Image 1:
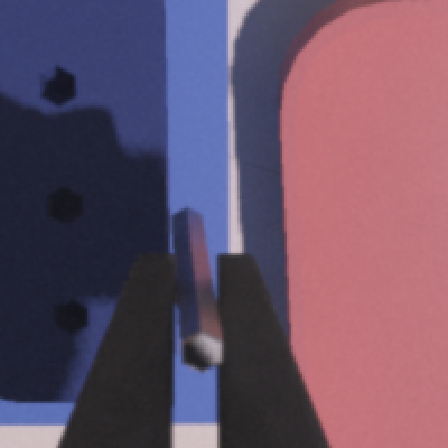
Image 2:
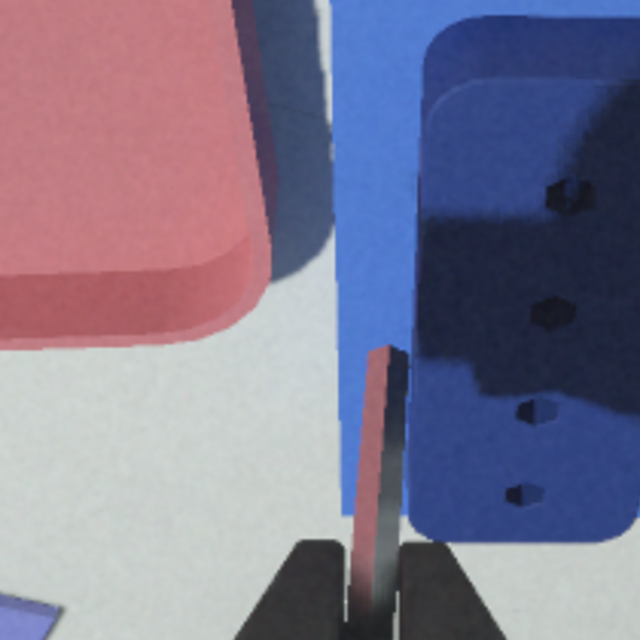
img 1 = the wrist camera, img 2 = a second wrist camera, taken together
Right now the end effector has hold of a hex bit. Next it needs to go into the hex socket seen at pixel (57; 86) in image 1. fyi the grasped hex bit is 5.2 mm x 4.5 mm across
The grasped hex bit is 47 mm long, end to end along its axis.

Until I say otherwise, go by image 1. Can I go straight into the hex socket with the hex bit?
No. Tilt the hex bit's rear end 3.1° to the left, pivoting on its tip. Move the hex bit 23.7 mm to the left and 12.3 mm nearer to the camera. Then push it straight in.
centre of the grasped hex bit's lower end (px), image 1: [186, 222]
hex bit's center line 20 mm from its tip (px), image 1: [192, 269]
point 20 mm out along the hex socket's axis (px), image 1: [38, 117]
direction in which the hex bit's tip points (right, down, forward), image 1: [-0.06, -0.38, 0.92]
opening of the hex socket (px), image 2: [538, 412]
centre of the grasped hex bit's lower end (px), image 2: [389, 357]
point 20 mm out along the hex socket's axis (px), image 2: [554, 556]
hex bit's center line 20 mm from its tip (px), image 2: [377, 514]
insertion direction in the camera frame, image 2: [0.00, -0.68, 0.73]
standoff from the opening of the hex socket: 6.9 mm
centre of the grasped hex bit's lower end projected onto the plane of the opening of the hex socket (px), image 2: [388, 310]
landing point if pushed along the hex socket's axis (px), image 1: [187, 208]
